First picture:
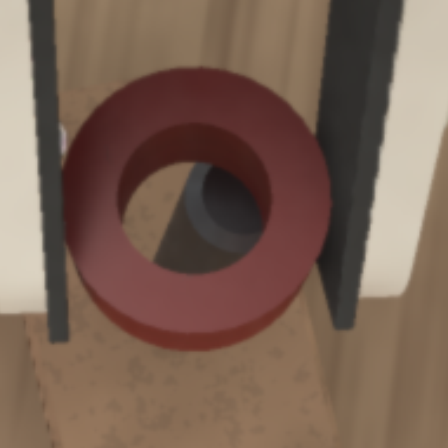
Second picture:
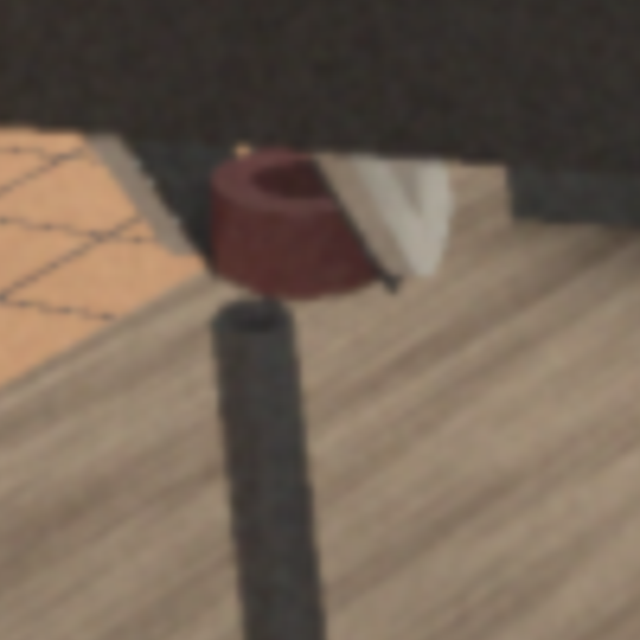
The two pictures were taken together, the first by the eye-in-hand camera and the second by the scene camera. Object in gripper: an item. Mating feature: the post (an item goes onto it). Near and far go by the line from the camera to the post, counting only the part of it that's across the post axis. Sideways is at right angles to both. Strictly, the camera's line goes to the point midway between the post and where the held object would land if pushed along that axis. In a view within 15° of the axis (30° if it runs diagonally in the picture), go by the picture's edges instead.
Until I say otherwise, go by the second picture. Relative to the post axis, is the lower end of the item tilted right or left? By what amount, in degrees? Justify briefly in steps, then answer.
Lower end at (301, 266)
10 mm back along its center line: (301, 169)
If it were straight, that would be at (291, 167)
The difference has a component of 9.1 px right
At about 10.5 px/mm, that's 9.1 / 10.5 = 0.9 mm
Its upper end leans asin(0.9 / 10) = 5° that way, so its lower end points left
Final answer: 5° left
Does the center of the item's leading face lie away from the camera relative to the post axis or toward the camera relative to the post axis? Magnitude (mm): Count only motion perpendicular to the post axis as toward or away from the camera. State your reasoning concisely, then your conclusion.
The second picture: lower end at (301, 266), post at (250, 307)
The first picture: lower end at (192, 230), post at (243, 193)
Let g be the gap along the axis, d the offset away from the second picture's camera, and s the offset to the right in the second picture
s ≈ 5.2 mm
In the second picture it looks 3.5 mm out along the axis: 0.94 g + 0.35 d = 3.5
In the first picture it looks -1.7 mm across the axis (right is positive): 0.86 d - 0.51 s = -1.7
Solving: g = 3.3 mm, d = 1.1 mm
Final answer: 1.1 mm away
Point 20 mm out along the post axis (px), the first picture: (296, 107)
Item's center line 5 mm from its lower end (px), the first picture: (193, 213)
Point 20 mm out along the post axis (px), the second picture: (230, 110)
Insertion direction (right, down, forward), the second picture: [0.11, 0.96, 0.26]
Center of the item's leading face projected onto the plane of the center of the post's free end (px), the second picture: (304, 298)
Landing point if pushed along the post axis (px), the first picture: (187, 240)
